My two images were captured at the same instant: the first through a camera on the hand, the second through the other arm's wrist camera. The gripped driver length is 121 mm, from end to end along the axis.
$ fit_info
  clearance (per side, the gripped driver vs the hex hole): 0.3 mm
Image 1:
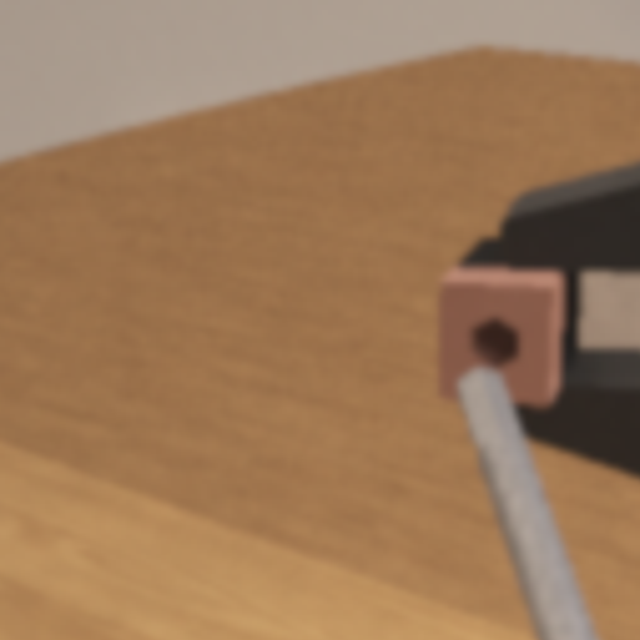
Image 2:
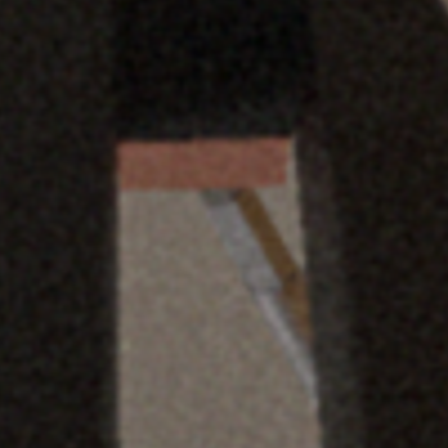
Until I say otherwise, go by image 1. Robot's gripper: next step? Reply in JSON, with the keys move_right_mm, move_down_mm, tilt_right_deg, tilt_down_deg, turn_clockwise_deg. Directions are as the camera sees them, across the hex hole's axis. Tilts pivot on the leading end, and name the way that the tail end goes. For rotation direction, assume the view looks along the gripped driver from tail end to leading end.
{"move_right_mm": 0.1, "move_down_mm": -1.8, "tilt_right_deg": -20, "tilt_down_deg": -25, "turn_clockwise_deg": 5}
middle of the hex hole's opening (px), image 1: (494, 343)
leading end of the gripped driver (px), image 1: (478, 385)
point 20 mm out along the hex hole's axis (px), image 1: (456, 397)
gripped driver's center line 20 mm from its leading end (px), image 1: (528, 530)
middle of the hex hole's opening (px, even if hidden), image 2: (200, 127)
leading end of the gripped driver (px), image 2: (222, 186)
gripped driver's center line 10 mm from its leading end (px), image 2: (270, 273)
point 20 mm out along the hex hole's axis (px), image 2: (196, 253)
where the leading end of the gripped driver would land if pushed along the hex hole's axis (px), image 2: (225, 126)
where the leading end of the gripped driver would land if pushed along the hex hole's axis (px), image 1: (494, 362)
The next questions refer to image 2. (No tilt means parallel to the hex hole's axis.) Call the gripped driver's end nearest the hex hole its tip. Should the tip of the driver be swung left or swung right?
It should be swung right.
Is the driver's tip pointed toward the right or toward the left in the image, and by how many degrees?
Toward the left, 25°
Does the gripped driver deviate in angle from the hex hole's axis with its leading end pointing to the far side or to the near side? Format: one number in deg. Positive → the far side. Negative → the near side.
22
